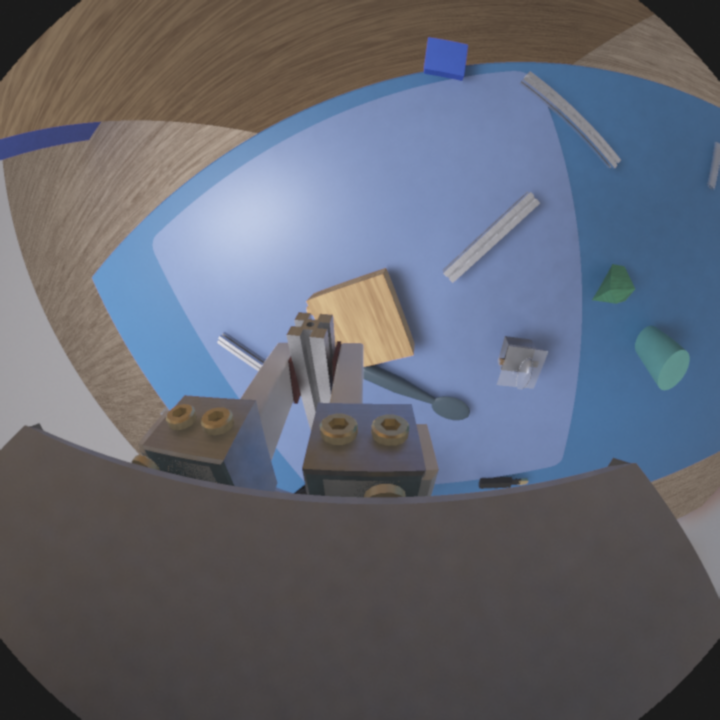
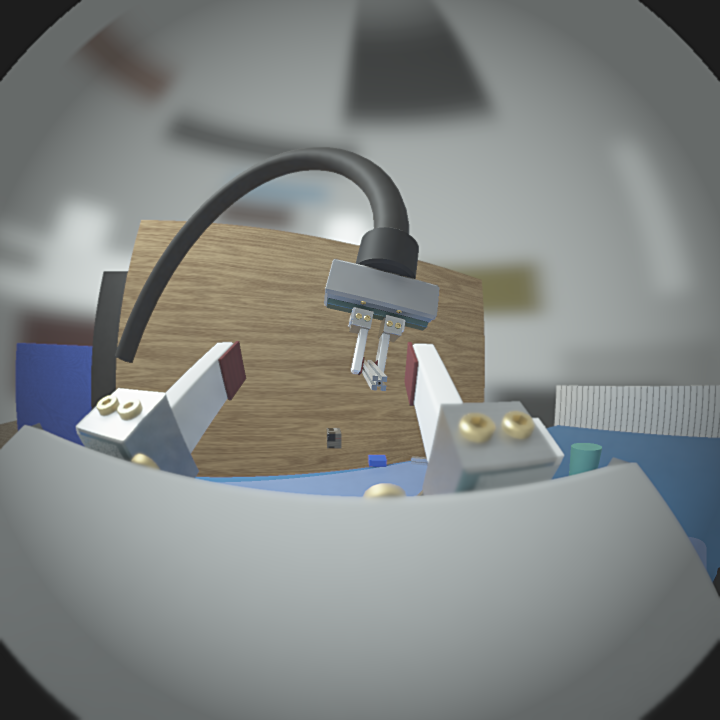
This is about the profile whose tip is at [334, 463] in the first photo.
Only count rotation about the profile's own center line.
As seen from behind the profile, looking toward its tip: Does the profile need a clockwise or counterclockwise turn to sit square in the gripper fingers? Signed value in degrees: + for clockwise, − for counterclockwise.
-8
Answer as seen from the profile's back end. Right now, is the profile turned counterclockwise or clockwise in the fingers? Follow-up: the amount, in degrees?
8 deg clockwise
